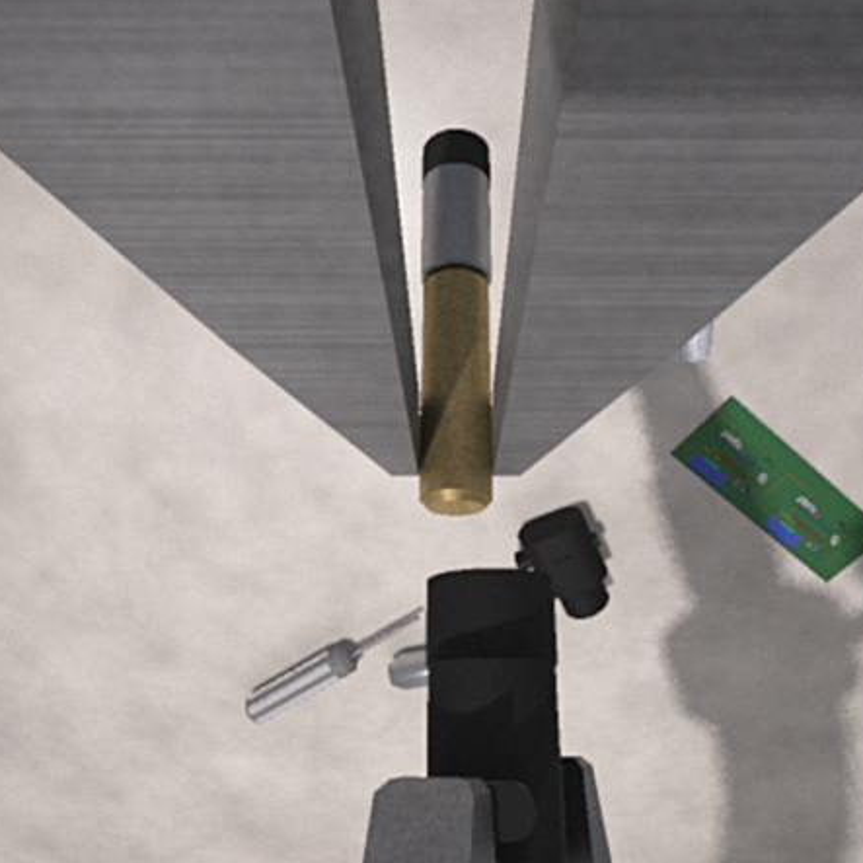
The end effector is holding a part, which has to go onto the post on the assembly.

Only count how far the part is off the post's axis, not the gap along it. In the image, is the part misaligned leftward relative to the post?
No

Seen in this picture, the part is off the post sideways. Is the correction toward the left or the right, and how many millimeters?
Toward the left, 6.4 mm

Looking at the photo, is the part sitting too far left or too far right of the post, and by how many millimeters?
Too far right, 6.4 mm

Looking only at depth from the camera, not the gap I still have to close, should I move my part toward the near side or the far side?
Toward the near side.
